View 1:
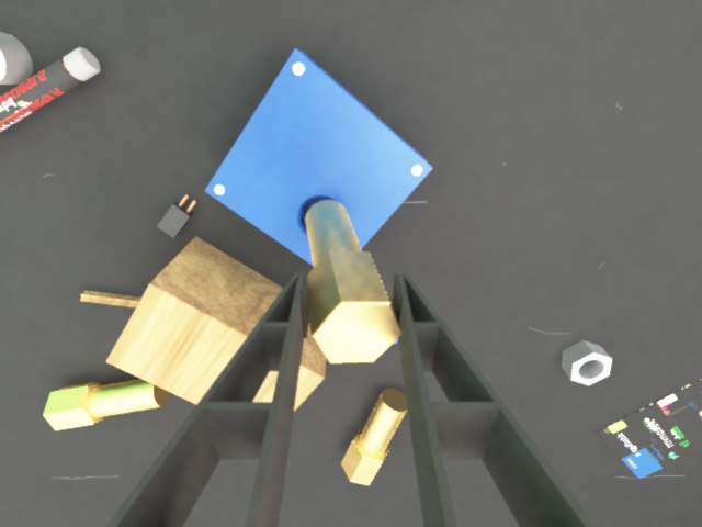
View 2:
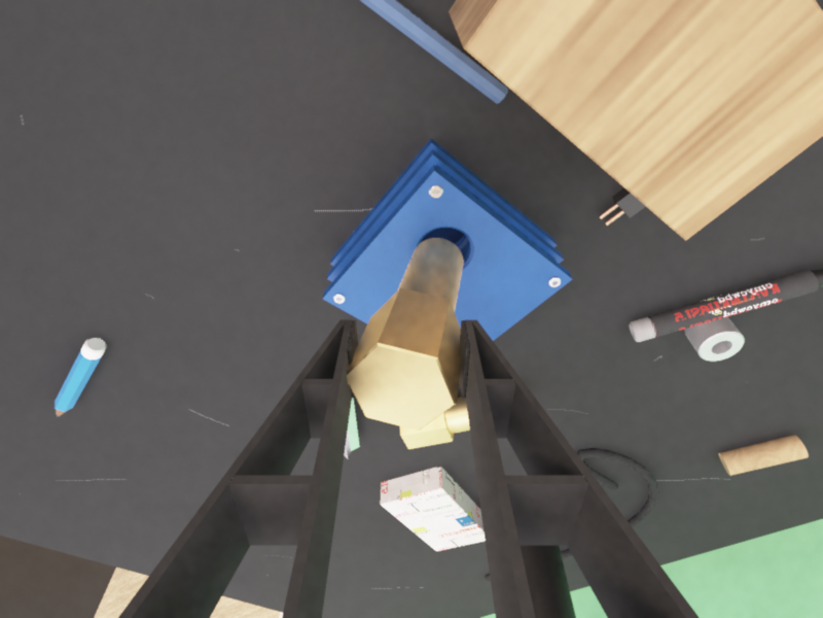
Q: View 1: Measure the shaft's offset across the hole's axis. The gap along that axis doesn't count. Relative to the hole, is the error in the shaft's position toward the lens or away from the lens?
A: Toward the lens
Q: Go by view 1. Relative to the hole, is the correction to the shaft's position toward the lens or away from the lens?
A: Away from the lens
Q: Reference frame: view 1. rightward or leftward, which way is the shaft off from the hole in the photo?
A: rightward
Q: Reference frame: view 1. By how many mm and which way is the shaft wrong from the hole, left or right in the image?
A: 2.9 mm right
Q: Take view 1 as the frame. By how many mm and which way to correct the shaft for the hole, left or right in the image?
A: 2.9 mm left
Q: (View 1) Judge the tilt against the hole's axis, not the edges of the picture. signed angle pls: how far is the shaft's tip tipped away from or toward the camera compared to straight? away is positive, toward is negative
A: -7°
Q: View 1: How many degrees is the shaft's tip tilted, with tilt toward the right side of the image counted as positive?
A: -12°
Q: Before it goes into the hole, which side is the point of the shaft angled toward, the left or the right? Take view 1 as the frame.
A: It's angled toward the left.
